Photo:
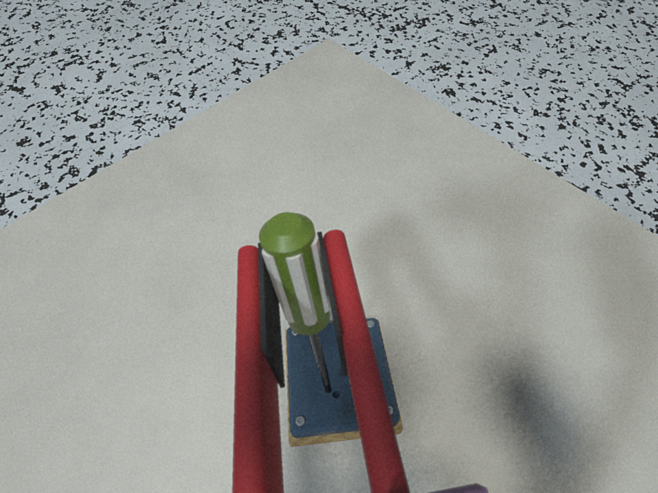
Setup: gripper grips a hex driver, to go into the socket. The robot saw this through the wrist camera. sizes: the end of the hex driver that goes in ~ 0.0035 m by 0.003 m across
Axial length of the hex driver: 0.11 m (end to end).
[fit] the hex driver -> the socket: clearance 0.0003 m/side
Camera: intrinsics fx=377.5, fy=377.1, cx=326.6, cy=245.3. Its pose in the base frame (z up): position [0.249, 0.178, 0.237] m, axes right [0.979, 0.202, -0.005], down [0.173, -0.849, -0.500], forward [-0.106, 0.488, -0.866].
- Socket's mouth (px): [336, 394]
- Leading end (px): [328, 390]
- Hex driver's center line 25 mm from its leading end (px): [322, 366]
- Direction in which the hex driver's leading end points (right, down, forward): [0.11, 0.67, 0.73]
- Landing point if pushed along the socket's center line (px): [329, 402]

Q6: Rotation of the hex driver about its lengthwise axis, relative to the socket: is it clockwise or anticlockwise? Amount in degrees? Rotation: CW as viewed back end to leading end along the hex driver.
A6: Hard to tell from this view: somewhere between 28° clockwise and 6° anticlockwise. A closer look or another angle would help.

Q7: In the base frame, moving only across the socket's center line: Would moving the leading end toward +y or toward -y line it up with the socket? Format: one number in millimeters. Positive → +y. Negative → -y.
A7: 4

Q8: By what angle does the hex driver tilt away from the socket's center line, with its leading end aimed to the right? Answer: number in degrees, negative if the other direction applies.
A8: 4

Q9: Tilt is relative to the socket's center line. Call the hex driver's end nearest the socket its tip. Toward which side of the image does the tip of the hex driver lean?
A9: Right

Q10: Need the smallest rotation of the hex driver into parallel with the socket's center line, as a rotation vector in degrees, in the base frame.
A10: [-1, 4, -1]

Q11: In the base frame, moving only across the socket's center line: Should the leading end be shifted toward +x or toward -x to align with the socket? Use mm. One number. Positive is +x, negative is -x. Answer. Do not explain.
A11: 3

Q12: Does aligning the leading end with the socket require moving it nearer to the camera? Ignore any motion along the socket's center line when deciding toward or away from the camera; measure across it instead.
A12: No

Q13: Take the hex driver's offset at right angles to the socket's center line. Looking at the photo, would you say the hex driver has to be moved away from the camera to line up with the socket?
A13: Yes

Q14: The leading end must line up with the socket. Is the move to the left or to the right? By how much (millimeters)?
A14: Right, 4 mm

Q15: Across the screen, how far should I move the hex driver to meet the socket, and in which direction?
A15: 4 mm to the right
